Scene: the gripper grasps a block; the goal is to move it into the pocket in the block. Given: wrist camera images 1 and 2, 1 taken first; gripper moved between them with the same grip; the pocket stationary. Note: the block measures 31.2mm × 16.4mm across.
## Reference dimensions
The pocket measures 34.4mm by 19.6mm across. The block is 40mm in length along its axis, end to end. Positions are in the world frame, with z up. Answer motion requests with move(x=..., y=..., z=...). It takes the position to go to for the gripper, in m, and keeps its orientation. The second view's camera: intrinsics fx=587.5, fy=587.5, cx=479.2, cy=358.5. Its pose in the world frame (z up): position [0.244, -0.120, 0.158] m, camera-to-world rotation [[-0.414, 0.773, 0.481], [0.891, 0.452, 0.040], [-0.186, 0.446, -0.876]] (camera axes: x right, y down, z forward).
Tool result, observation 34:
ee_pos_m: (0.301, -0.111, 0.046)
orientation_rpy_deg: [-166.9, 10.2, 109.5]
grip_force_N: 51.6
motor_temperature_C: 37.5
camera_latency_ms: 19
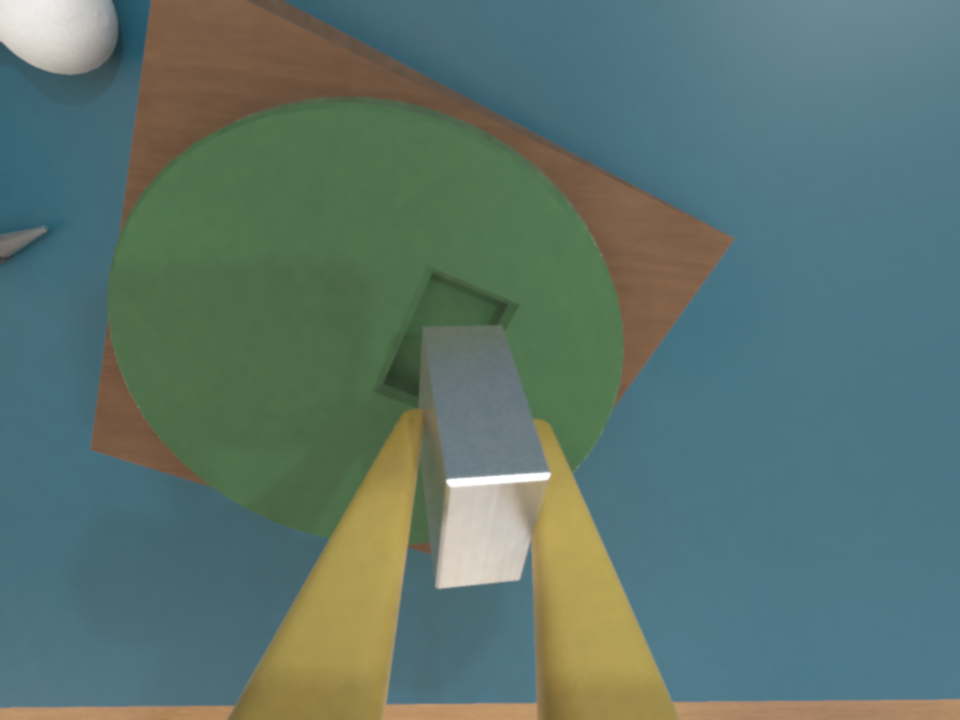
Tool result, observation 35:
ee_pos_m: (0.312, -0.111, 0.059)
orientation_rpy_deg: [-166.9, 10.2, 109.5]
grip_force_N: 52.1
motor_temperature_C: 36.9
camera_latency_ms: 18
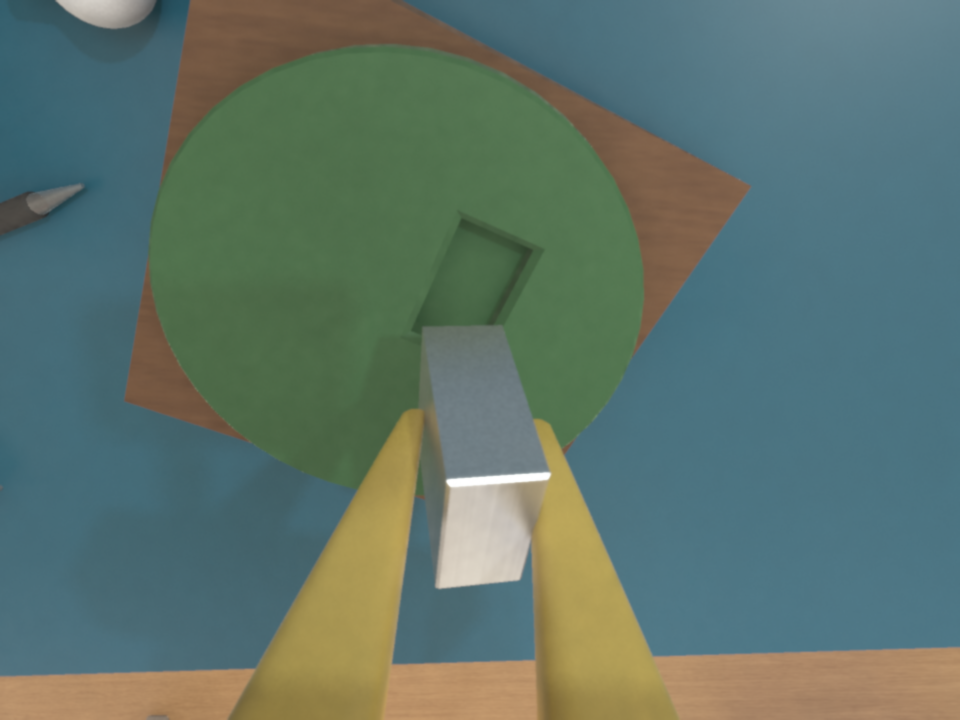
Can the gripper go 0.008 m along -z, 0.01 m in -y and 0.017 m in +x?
move(x=0.329, y=-0.121, z=0.051)
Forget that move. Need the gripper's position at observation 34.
(0.301, -0.111, 0.046)
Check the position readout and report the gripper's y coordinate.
-0.111
